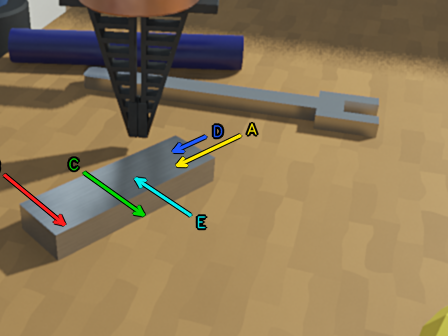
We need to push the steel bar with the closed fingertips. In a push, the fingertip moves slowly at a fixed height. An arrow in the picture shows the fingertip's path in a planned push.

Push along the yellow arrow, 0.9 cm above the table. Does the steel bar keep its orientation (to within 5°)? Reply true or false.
true
